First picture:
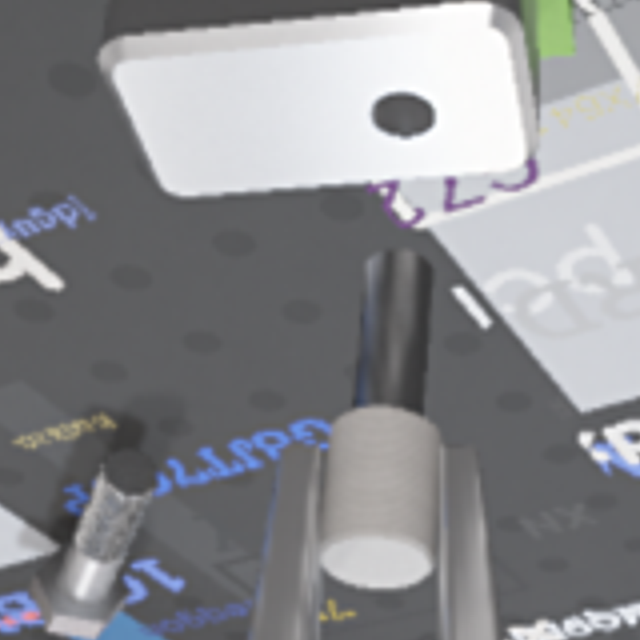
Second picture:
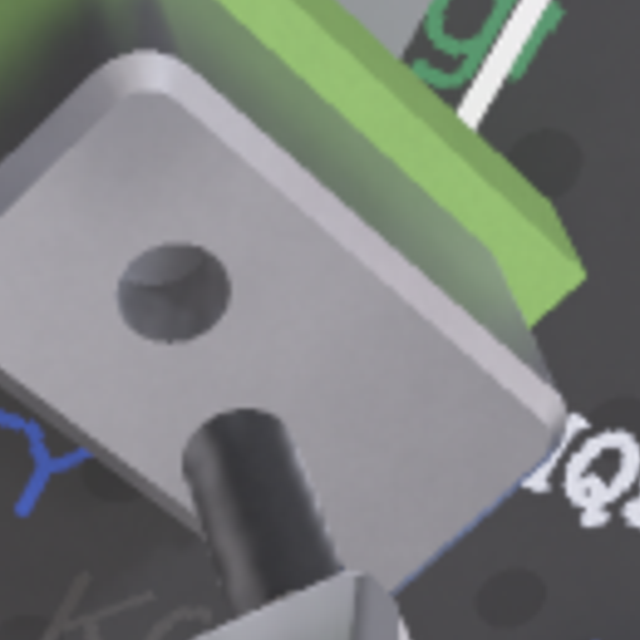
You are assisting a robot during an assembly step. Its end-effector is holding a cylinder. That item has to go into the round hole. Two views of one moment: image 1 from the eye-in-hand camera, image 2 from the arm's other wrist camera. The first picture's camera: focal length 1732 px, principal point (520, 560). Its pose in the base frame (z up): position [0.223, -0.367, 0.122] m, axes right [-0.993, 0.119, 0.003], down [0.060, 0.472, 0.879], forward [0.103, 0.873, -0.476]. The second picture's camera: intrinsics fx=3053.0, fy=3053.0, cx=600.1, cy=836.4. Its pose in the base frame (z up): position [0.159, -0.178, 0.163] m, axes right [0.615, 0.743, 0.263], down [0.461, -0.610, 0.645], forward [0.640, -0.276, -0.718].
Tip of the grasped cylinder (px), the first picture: (399, 270)
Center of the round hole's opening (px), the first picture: (403, 115)
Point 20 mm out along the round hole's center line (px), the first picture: (398, 266)
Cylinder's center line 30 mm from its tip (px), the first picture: (378, 532)
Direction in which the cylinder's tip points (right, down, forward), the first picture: [0.03, -0.88, 0.47]
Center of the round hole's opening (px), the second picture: (174, 293)
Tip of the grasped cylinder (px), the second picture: (239, 457)
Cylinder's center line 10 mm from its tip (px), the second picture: (275, 558)
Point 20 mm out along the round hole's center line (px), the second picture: (228, 468)
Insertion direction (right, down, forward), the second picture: [-0.26, -0.64, 0.72]
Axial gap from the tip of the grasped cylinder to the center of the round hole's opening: 20 mm
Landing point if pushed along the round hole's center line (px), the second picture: (183, 284)
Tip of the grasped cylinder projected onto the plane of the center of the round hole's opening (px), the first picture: (405, 121)

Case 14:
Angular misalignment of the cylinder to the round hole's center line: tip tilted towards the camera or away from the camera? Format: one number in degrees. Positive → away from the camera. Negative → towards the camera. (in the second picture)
-2

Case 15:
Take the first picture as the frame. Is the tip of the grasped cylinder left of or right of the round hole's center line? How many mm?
0 mm
